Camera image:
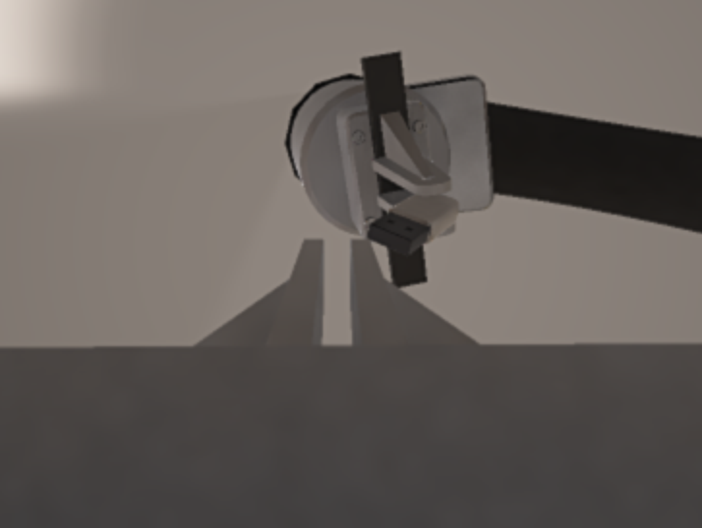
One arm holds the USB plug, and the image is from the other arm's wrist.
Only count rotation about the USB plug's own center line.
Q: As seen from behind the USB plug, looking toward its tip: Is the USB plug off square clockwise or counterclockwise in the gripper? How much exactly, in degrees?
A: counterclockwise, 20°
